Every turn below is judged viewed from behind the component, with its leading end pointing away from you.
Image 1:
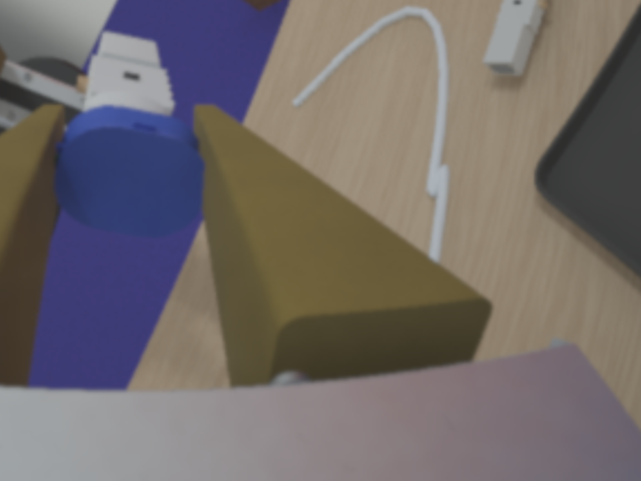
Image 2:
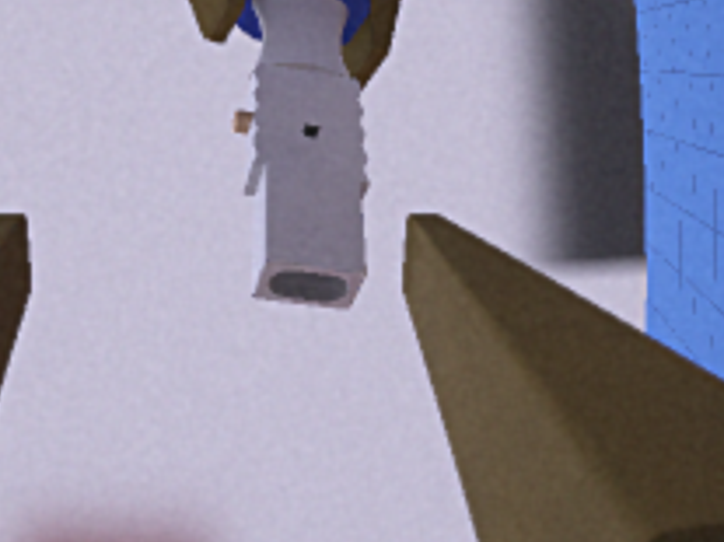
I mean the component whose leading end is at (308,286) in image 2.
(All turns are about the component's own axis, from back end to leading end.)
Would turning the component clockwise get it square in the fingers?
no
